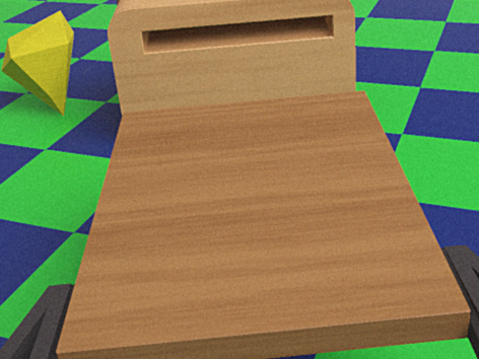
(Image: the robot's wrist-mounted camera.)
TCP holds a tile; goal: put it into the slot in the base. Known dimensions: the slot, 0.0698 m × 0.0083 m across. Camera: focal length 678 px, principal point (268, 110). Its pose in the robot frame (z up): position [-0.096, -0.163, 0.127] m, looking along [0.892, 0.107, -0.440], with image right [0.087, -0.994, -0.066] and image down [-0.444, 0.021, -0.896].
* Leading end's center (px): (245, 110)
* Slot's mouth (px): (238, 34)
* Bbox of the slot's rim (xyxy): [141, 15, 332, 53]
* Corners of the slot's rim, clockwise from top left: (141, 31), (332, 15), (332, 36), (144, 53)
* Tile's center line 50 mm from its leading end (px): (254, 211)
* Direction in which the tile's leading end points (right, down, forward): [-0.07, -0.43, 0.90]
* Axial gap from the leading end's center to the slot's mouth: 63.9 mm
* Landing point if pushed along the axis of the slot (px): (238, 34)
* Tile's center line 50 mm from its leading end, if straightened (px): (254, 211)
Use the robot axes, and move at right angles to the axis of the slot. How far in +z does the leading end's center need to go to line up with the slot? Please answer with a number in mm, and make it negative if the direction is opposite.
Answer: +0.1
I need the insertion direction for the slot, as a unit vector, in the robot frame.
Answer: [0.99, 0.16, 0.00]
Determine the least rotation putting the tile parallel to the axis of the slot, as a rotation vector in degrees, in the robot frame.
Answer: [0, 0, 0]
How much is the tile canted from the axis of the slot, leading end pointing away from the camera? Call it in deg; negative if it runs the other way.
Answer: +0.1
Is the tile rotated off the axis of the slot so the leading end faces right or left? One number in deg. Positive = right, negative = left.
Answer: 0.0
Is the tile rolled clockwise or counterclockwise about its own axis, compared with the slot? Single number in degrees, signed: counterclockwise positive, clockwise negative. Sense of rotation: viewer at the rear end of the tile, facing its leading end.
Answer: 0.0
